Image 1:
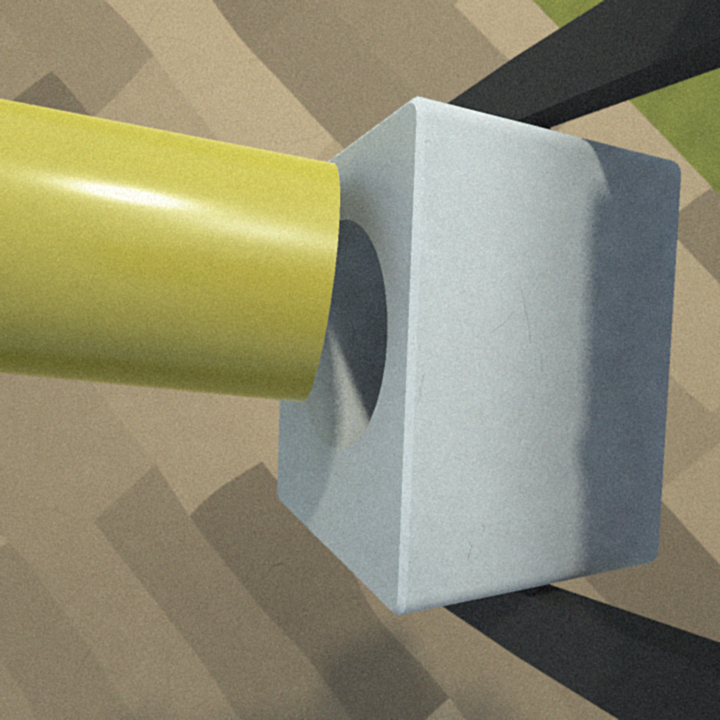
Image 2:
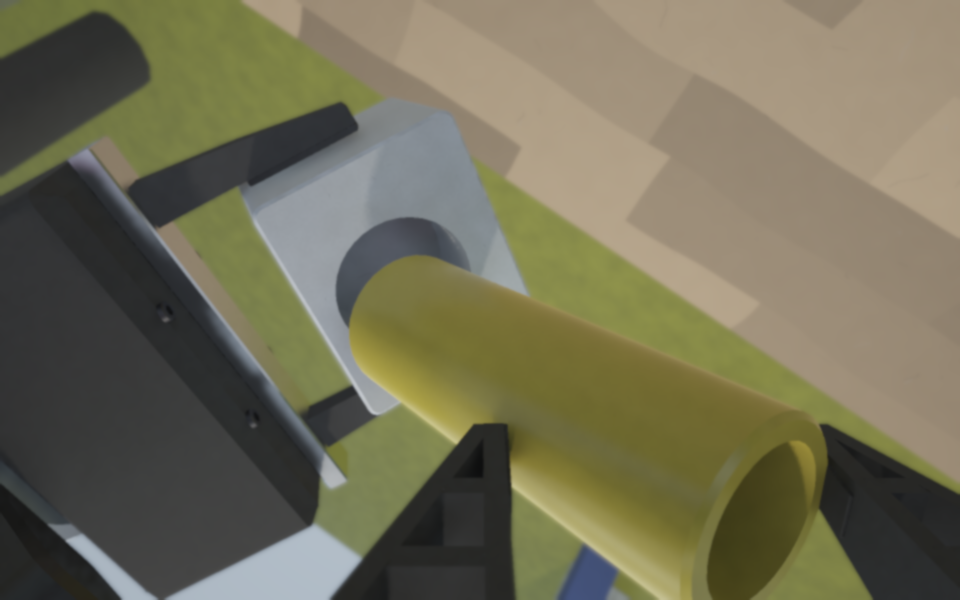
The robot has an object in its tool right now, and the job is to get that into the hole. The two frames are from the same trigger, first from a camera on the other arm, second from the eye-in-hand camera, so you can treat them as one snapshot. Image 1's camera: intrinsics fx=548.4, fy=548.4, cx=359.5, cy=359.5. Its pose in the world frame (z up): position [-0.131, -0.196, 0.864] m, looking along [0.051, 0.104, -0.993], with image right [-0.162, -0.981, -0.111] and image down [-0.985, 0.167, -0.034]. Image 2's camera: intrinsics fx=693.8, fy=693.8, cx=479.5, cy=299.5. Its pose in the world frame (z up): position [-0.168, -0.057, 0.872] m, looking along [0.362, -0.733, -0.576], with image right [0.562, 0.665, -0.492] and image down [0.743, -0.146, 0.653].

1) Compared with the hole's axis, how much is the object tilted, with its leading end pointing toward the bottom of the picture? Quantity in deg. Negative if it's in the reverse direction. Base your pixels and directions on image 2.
+0.5
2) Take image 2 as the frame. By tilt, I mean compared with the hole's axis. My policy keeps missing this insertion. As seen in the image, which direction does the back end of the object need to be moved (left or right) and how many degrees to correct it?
Left, 13.6 degrees
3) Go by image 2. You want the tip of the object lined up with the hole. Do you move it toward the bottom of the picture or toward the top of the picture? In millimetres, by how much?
Up, 7.3 mm
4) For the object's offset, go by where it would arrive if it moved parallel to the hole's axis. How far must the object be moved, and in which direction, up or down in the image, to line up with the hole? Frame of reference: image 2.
7.3 mm up
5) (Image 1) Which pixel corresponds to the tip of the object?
(315, 285)
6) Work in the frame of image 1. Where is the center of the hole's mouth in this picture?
(334, 335)
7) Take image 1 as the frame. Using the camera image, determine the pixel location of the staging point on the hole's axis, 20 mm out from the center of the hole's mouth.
(189, 330)
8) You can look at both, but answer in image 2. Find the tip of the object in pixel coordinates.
(411, 322)
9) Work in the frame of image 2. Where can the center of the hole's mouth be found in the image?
(405, 286)
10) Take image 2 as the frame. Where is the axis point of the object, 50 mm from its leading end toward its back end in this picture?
(560, 407)
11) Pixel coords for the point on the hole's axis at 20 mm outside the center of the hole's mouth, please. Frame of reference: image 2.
(434, 315)
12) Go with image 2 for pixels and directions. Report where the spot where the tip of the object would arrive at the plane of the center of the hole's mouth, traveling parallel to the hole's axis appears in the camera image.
(406, 315)
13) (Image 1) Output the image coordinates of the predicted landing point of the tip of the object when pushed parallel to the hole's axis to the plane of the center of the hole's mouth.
(344, 288)
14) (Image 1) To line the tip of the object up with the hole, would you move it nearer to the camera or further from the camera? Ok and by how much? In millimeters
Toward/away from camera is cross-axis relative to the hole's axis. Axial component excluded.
Further, 2.8 mm
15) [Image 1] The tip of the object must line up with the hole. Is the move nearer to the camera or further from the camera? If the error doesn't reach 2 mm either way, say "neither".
Further
